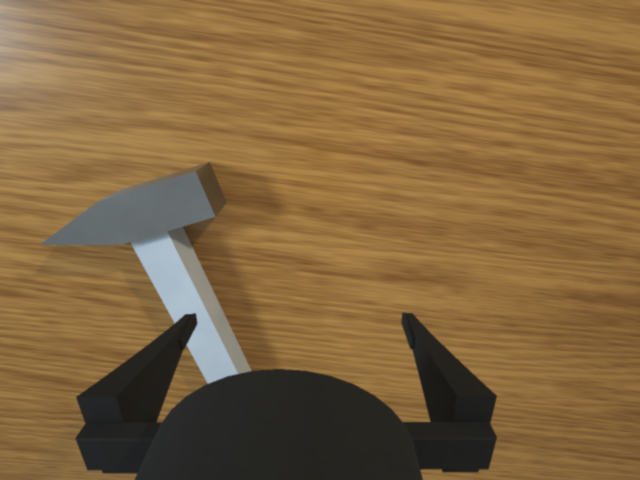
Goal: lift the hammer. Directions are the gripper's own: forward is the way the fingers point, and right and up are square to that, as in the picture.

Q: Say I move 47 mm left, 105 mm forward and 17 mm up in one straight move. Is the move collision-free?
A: No

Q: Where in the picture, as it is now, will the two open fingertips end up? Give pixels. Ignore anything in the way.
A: [173, 211] and [305, 210]
